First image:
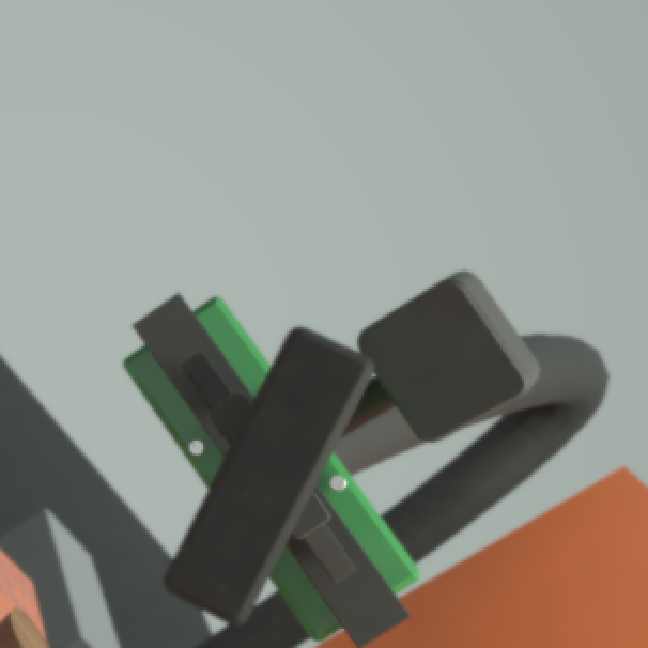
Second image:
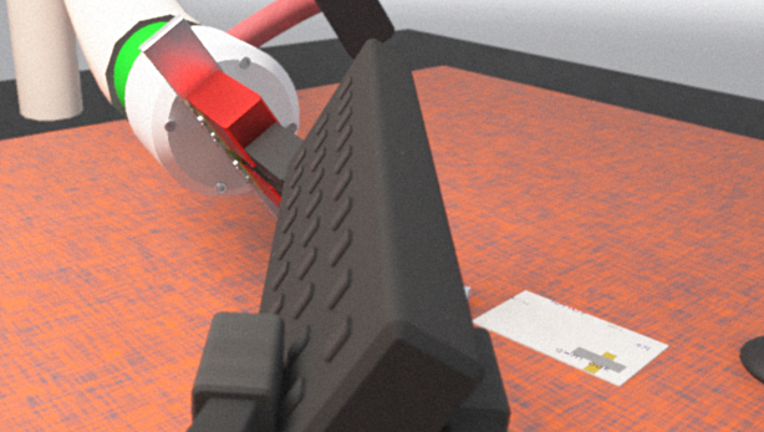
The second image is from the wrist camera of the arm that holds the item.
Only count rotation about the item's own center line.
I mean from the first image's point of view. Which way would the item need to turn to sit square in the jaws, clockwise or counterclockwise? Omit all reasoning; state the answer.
clockwise

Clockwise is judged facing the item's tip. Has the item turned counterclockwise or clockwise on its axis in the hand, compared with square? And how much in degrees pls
28.7° counterclockwise

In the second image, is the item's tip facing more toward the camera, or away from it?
away

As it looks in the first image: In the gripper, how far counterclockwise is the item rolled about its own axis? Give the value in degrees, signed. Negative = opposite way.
28.7

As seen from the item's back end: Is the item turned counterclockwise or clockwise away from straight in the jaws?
clockwise
